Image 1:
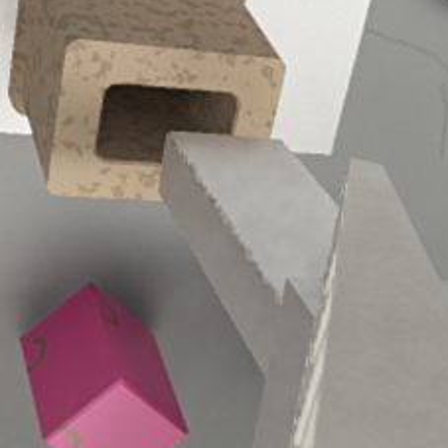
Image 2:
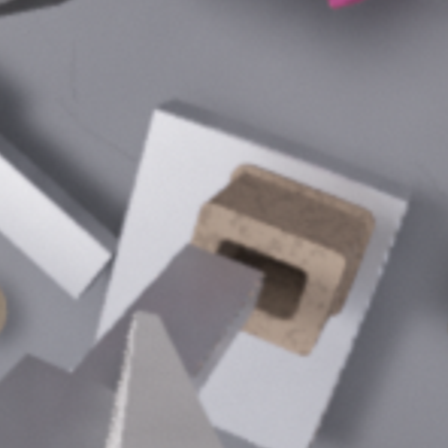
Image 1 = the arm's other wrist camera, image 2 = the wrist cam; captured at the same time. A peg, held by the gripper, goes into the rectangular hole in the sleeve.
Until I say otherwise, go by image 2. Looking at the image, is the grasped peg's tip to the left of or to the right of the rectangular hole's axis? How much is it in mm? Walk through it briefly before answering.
Tip at (218, 278), rectangular hole at (256, 280)
Gap along the axis ≈ 10.0 mm
Pushed straight in, it lands at (231, 264)
Its miss has a component of 25.9 px left
Scale that way ≈ 4.21 px/mm
Offset = 25.9 / 4.21 = 6.2 mm
=> Left, 6.2 mm
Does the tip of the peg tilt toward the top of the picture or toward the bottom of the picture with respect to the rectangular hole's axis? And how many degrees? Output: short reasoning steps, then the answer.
Tip at (218, 278)
50 mm back along its center line: (128, 395)
If it were straight, that would be at (135, 370)
The difference has a component of 27.7 px toward the bottom of the picture
At about 5.07 px/mm, that's 27.7 / 5.07 = 5.5 mm
Its rear end leans asin(5.5 / 50) = 6° that way, so its tip points toward the top of the picture
=> Up, 6°
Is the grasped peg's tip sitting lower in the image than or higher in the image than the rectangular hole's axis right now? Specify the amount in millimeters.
Higher, 3.1 mm
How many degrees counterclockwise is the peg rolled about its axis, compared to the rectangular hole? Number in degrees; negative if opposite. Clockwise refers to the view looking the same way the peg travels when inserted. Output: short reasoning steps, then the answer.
Across its tip, its midline runs from (179, 262) to (258, 294)
Matched to the rectangular hole, that would run from (179, 262) to (258, 294)
So it's rolled about 0°
=> 0
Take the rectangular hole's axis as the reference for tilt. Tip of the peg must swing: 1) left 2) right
1
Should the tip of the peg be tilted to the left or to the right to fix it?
The tip should be tilted to the left.
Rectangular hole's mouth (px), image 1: (167, 127)
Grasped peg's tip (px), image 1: (221, 167)
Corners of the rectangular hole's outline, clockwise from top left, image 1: (106, 83), (240, 94), (224, 168), (93, 160)
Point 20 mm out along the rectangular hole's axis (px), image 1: (196, 188)
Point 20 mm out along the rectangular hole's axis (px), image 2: (232, 311)
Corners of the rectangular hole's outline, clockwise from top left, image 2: (221, 236), (309, 272), (291, 324), (205, 288)
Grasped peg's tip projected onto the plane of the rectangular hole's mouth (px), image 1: (206, 137)
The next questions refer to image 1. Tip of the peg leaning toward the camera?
No
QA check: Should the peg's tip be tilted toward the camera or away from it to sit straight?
The tip should be tilted 5° toward the camera.
